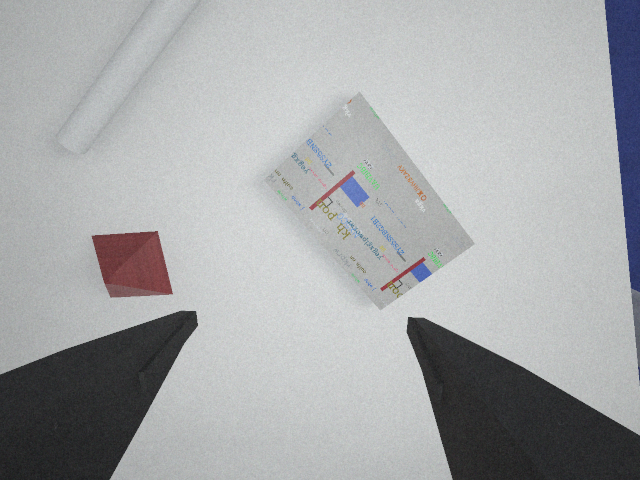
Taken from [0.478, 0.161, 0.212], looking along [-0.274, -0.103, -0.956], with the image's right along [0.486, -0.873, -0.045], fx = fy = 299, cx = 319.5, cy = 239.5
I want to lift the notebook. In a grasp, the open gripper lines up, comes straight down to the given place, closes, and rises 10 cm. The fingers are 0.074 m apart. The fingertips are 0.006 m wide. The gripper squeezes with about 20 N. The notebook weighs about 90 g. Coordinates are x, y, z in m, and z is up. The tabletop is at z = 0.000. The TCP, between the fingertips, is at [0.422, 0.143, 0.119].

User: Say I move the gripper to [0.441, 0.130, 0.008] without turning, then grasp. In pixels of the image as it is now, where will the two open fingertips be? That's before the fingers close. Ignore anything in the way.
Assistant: [294, 220] and [400, 221]

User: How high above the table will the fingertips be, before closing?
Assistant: 0.008 m

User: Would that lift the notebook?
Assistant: No

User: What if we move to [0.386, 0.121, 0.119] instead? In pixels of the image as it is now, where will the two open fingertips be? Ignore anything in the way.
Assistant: [213, 411] and [401, 419]

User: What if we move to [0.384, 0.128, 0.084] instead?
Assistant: [227, 350] and [373, 355]
